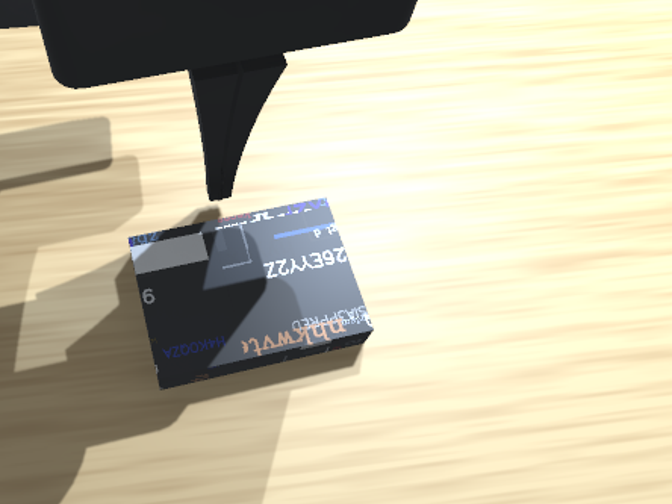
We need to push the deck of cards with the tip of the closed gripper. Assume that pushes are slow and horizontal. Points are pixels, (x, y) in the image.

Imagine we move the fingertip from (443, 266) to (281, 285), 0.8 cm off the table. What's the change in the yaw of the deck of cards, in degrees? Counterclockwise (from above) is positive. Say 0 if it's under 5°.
0
